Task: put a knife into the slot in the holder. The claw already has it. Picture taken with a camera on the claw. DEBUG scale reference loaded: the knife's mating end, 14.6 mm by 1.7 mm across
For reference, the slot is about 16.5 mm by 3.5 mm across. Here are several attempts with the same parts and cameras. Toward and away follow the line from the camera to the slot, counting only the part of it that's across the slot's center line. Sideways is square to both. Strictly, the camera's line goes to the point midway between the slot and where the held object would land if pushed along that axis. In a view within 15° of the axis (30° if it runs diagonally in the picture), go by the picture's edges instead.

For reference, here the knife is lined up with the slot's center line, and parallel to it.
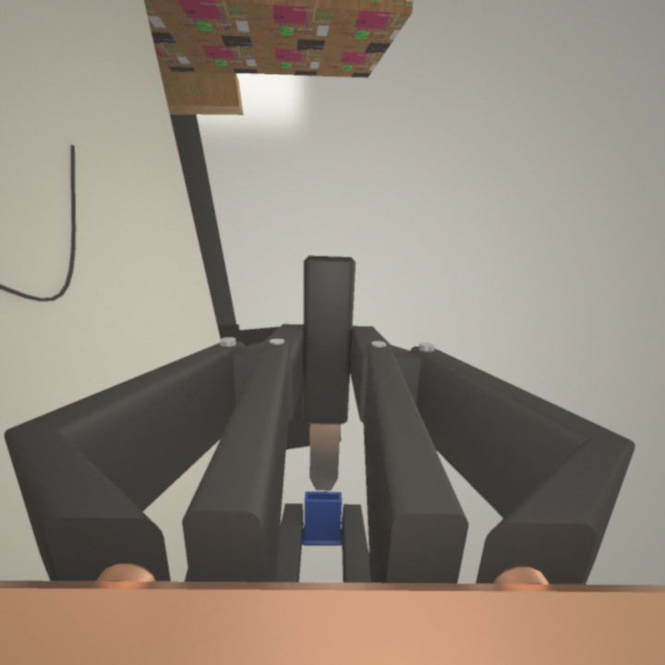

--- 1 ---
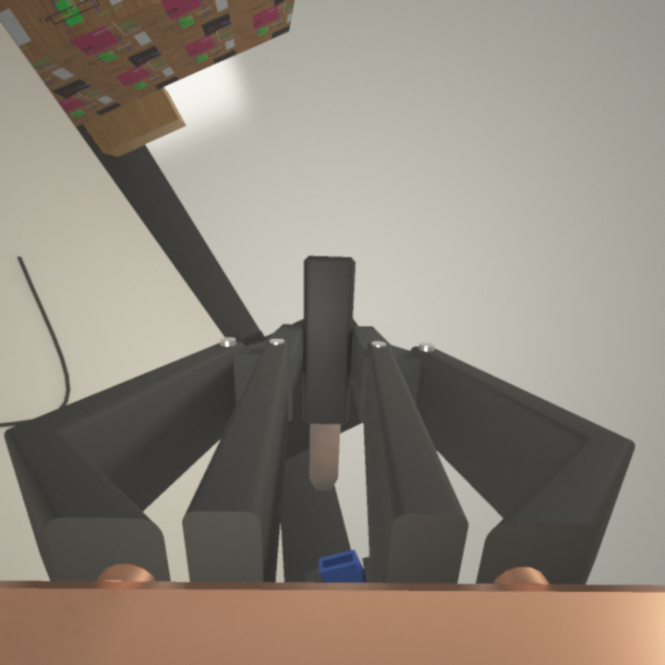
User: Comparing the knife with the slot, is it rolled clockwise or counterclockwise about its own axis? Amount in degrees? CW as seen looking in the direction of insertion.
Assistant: 0°

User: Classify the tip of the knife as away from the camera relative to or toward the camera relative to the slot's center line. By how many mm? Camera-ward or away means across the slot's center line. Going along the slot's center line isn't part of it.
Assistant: 12 mm away
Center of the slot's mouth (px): (337, 560)
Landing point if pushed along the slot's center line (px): (341, 529)
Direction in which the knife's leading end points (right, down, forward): [-0.03, 0.97, 0.25]
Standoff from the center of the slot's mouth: 31 mm

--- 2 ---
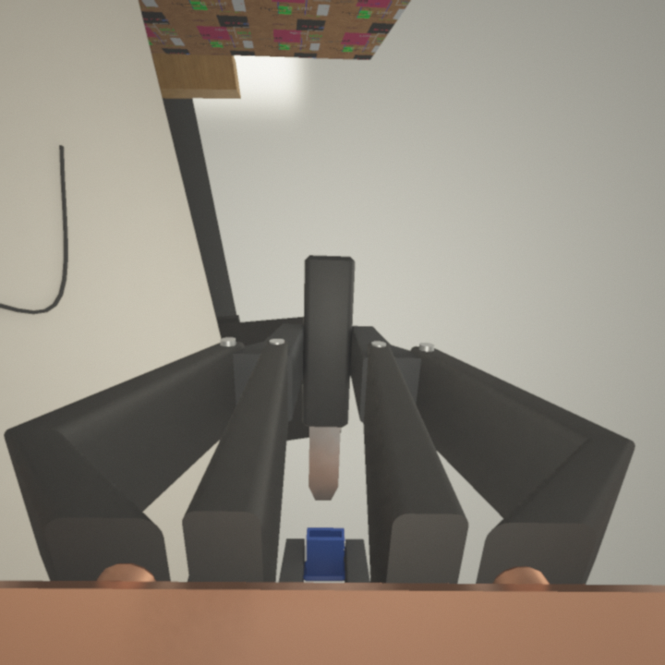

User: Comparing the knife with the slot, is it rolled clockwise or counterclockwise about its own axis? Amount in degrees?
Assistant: 0°

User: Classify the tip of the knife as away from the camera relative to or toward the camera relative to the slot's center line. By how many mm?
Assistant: 2 mm away
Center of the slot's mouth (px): (325, 533)
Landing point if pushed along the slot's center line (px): (322, 530)
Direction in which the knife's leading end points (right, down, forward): [-0.03, 0.99, 0.16]
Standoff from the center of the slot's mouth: 20 mm

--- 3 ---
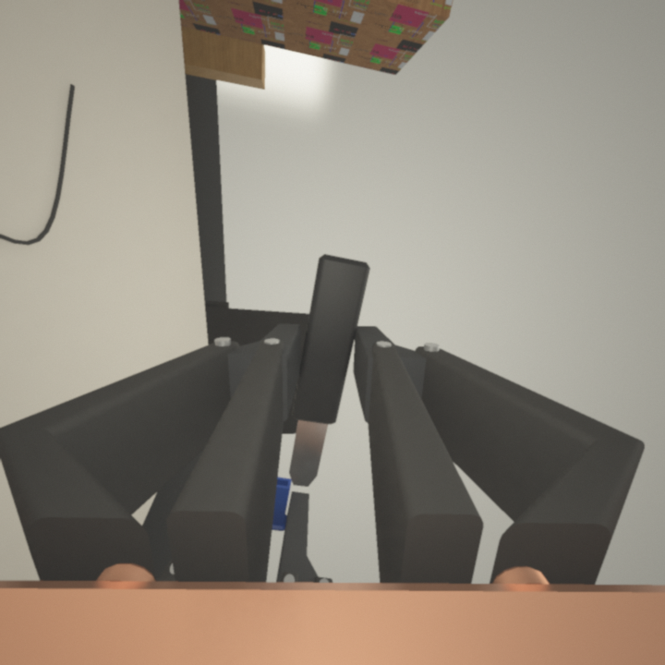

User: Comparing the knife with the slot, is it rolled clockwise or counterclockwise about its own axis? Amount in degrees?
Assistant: 2° counterclockwise

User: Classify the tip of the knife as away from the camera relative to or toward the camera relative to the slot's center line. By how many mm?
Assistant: 1 mm toward
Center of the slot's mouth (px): (272, 481)
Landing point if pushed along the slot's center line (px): (300, 486)
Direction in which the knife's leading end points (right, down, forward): [-0.19, 0.95, 0.27]
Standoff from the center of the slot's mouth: 1 mm

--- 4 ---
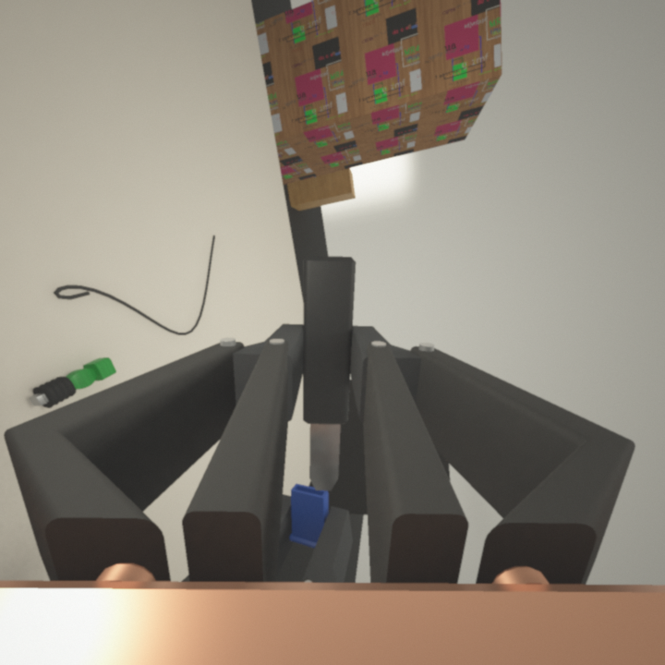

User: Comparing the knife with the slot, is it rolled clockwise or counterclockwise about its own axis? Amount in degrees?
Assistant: 23° counterclockwise

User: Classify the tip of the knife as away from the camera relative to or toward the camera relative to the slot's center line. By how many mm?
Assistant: 5 mm toward
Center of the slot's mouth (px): (309, 490)
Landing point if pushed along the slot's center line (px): (323, 495)
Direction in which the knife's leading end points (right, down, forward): [-0.03, 0.97, 0.25]
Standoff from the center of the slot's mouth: 3 mm

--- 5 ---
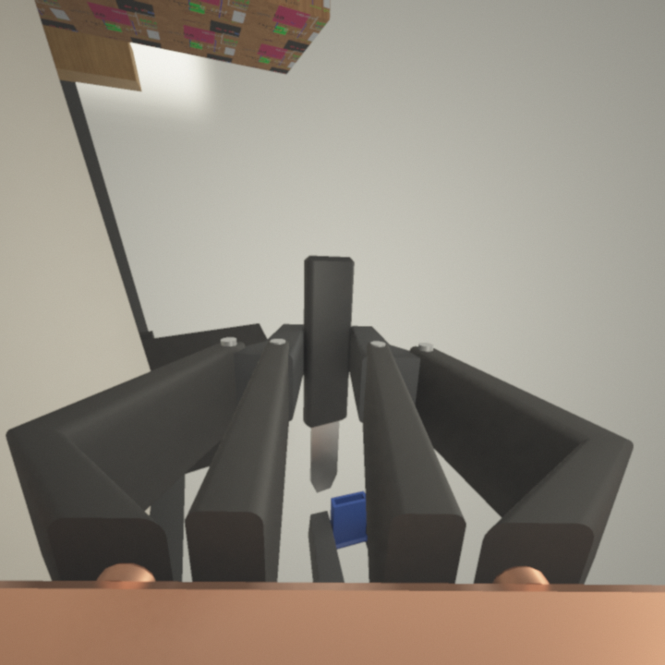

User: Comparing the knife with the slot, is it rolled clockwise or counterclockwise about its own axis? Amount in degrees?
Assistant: 10° counterclockwise

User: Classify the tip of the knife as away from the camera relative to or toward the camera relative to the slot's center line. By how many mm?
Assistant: 5 mm toward
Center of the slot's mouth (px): (349, 499)
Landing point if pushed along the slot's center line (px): (323, 505)
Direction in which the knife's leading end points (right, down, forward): [-0.03, 0.97, 0.25]
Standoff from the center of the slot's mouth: 10 mm

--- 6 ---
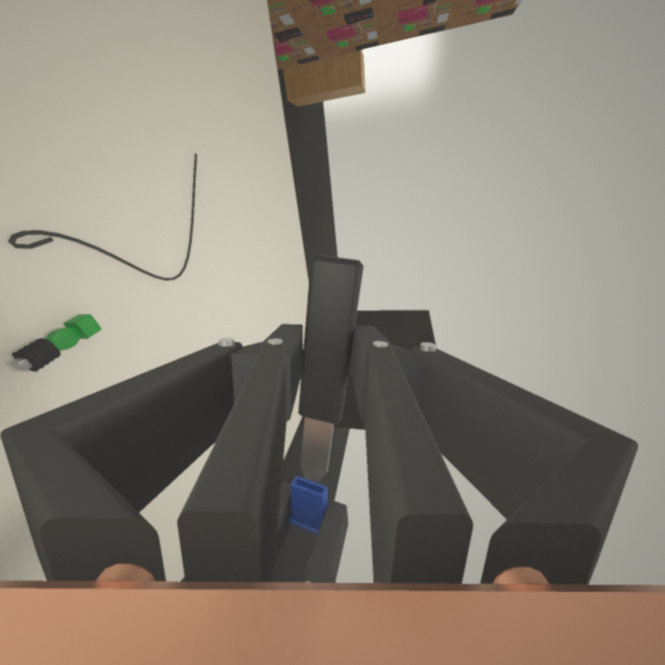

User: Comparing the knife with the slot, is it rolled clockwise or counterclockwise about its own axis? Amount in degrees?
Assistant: 9° counterclockwise

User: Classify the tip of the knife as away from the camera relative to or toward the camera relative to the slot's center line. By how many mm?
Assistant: 0 mm
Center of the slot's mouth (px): (309, 485)
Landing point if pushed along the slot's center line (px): (312, 485)
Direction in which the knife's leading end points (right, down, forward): [-0.11, 0.94, 0.33]
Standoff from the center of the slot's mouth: 4 mm
